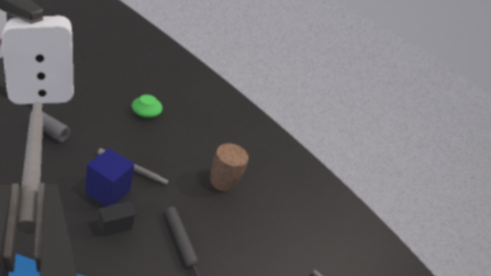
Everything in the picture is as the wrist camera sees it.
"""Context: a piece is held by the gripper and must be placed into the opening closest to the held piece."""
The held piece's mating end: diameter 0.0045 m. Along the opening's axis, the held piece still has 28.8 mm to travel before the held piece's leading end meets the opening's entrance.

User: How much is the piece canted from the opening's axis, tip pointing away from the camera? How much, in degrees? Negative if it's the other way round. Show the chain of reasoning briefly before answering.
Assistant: If it were straight, the piece would be seen about 32° from end-on
It's seen about 32° from end-on
Its back end leans 32 - 32 = 0°
=> 0

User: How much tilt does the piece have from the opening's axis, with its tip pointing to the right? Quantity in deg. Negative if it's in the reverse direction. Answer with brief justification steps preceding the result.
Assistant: Tip at x=37, y=105
50 mm back along its center line: x=32, y=171
If it were straight, that would be at x=32, y=171
The difference has a component of 0.0 px to the left
At about 2.52 px/mm, that's 0.0 / 2.52 = 0.0 mm
Its back end leans asin(0.0 / 50) = 0° that way
=> 0
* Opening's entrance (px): x=41, y=76
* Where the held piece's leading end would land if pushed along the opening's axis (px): x=40, y=78
